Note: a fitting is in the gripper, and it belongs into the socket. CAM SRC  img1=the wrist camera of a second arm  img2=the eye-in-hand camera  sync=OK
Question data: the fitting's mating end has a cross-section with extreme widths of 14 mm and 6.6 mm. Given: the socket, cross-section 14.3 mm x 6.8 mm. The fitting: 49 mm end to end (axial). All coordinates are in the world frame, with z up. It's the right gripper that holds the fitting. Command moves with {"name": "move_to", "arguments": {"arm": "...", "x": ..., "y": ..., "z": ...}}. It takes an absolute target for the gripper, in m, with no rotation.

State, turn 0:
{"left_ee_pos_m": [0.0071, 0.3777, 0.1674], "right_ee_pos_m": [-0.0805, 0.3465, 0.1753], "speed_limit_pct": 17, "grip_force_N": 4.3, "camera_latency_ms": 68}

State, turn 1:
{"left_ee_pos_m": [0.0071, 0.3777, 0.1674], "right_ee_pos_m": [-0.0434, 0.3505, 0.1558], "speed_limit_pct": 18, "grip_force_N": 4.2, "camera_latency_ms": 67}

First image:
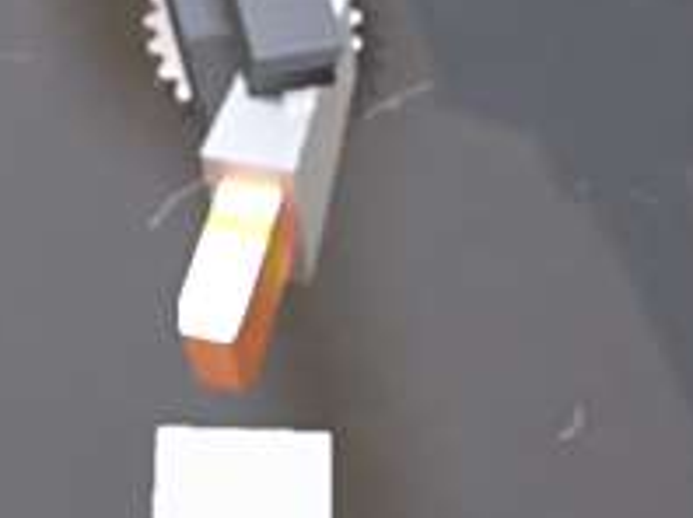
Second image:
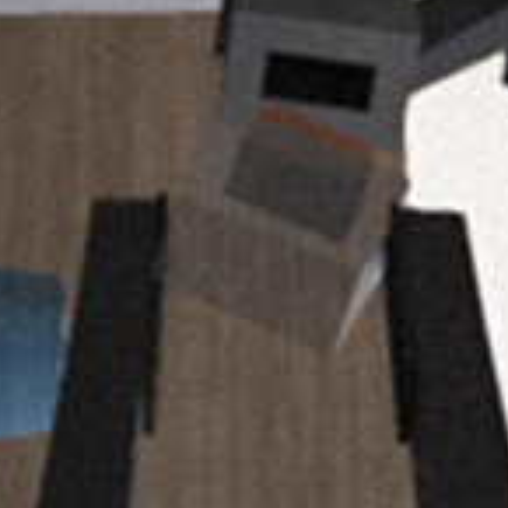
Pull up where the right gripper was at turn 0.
[-0.0805, 0.3465, 0.1753]
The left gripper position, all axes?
[0.0071, 0.3777, 0.1674]
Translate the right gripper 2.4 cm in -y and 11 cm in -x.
{"name": "move_to", "arguments": {"arm": "right", "x": -0.1534, "y": 0.3265, "z": 0.1558}}
